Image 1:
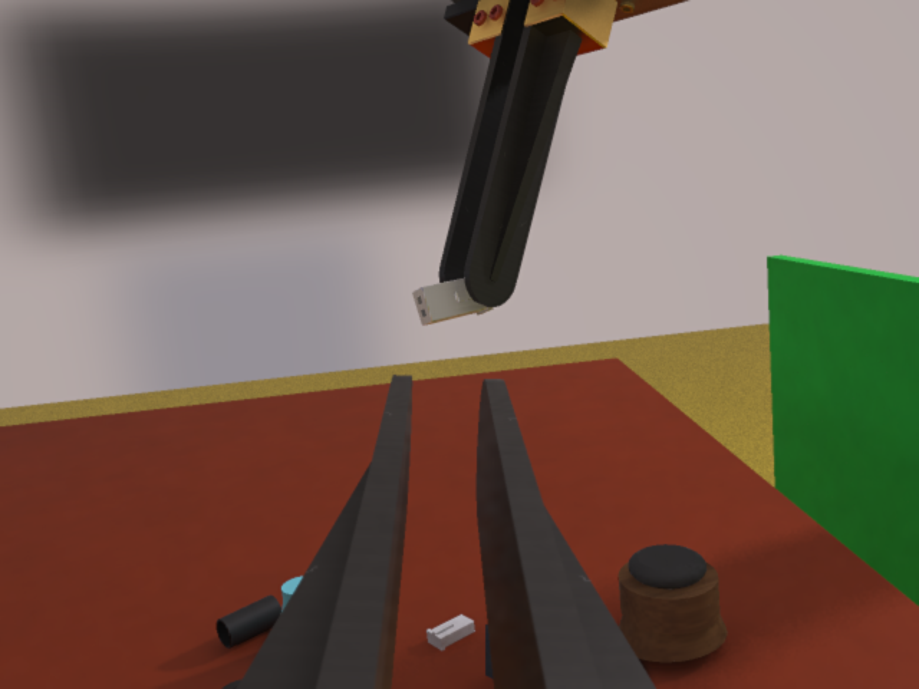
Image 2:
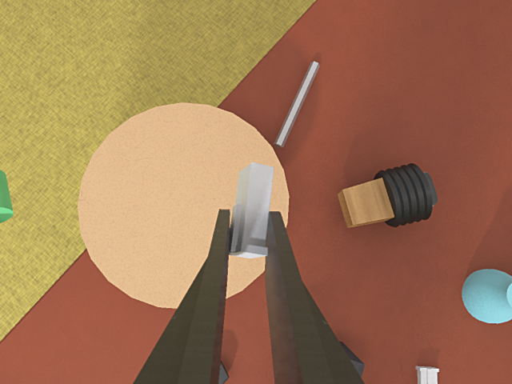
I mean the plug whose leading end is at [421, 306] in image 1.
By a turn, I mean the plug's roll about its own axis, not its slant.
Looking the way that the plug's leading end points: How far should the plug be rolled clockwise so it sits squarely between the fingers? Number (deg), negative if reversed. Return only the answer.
-17.6

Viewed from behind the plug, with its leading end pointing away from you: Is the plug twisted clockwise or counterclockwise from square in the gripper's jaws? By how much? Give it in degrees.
Clockwise, 17.6°
